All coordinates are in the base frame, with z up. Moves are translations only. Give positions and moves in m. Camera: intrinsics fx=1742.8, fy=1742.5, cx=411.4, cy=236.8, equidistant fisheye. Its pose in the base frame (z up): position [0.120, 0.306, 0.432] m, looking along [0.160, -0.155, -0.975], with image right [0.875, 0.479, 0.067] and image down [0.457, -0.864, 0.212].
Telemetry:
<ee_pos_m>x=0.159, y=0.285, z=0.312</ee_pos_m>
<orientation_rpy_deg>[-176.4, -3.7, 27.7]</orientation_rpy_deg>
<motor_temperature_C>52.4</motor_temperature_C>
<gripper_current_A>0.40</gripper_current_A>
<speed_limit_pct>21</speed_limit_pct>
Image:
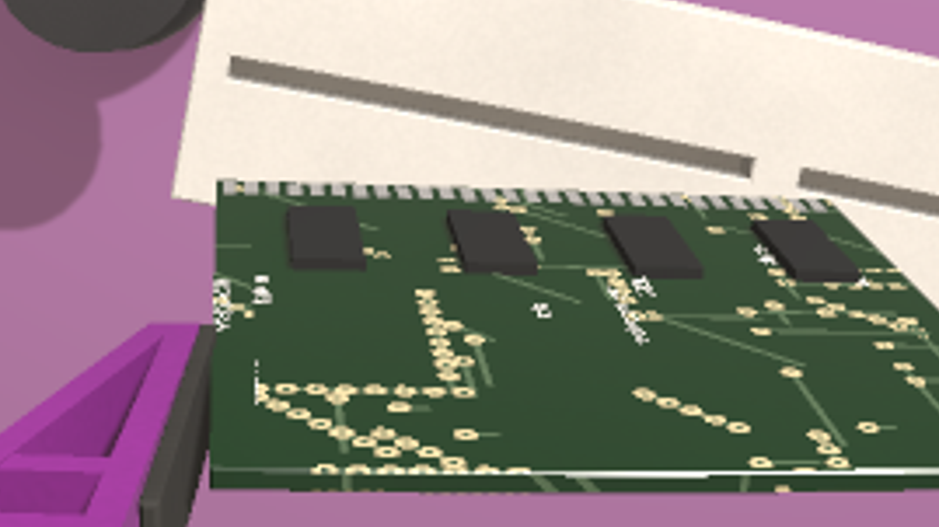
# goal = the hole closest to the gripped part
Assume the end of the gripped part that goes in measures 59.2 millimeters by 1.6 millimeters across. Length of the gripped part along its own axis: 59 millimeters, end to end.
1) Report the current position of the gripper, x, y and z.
x=0.159, y=0.285, z=0.312
